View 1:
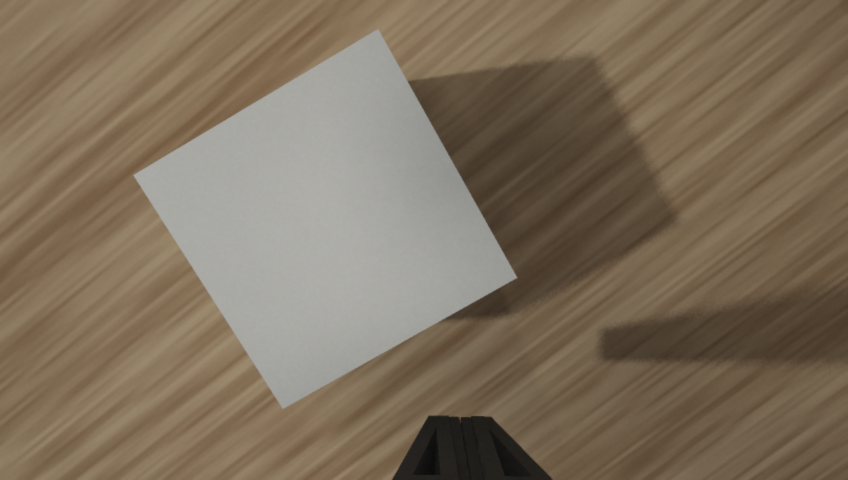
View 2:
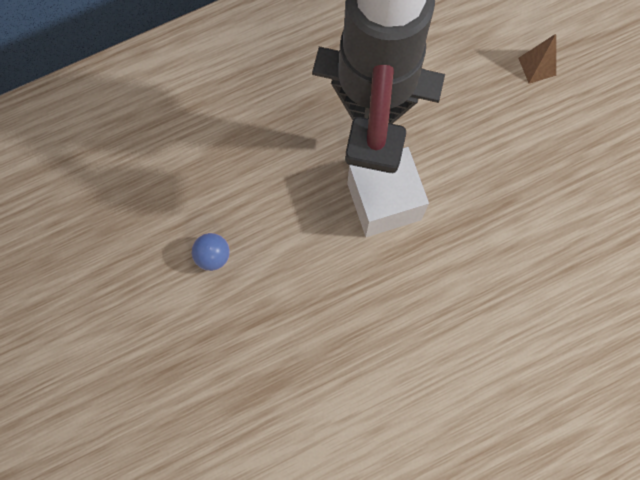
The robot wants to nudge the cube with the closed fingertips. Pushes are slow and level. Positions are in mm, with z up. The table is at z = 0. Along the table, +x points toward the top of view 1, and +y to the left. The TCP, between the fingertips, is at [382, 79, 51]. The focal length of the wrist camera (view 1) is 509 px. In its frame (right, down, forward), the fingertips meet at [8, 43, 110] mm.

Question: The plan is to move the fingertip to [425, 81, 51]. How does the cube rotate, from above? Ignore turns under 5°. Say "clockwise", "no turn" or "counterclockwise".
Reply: counterclockwise

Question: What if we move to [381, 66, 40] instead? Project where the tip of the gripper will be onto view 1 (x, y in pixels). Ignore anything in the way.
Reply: [508, 417]

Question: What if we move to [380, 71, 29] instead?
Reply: [483, 402]

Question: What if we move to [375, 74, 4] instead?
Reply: [460, 382]

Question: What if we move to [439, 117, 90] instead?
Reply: [179, 167]

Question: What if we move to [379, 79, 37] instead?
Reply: [454, 422]
